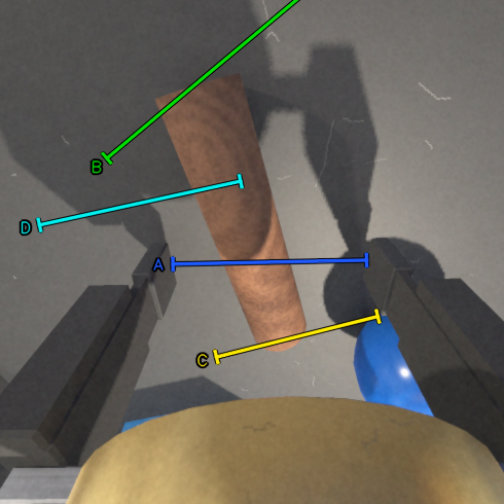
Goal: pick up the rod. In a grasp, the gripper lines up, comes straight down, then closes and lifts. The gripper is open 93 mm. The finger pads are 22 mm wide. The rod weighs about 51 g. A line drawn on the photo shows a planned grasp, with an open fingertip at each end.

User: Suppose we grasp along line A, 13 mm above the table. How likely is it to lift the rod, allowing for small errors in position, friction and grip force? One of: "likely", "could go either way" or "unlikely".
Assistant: likely
